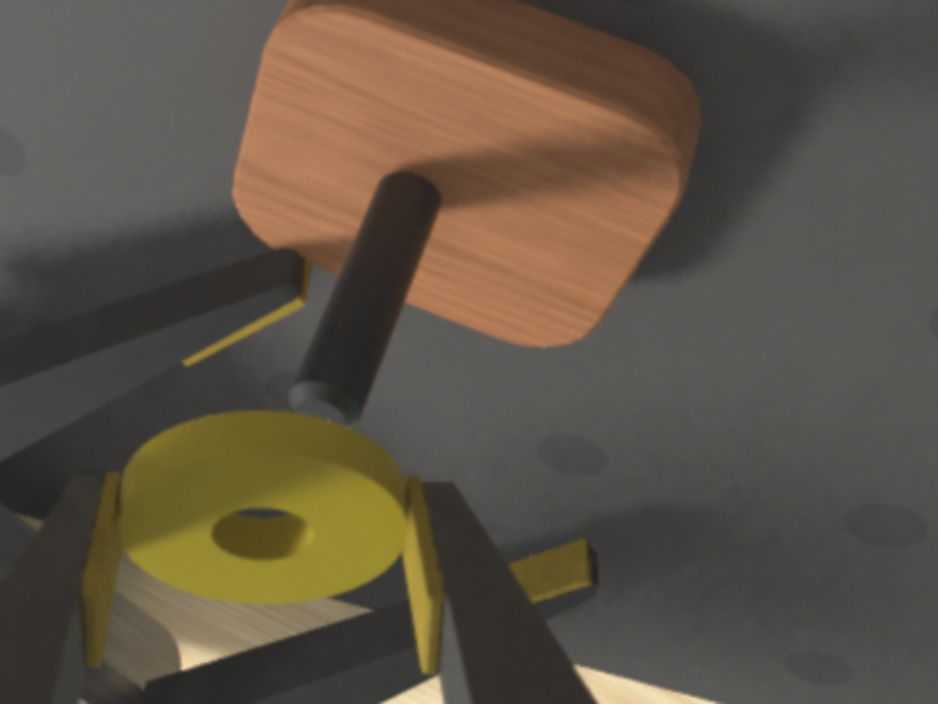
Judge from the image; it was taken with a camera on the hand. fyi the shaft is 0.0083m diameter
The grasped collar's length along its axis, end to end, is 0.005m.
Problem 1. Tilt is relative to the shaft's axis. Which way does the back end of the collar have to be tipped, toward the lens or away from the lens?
Away from the lens
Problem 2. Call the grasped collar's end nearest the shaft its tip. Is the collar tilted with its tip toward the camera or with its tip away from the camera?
It's tilted 5° with its tip away from the camera.
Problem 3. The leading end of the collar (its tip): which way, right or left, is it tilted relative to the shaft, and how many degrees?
Left, 19°
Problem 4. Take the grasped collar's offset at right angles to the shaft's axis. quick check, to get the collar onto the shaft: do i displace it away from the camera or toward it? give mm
away from the camera, 2.8 mm
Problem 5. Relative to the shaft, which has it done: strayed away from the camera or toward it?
toward
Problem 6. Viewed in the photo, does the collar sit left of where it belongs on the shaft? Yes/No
Yes
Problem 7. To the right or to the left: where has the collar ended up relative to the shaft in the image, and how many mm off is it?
To the left, 2.6 mm
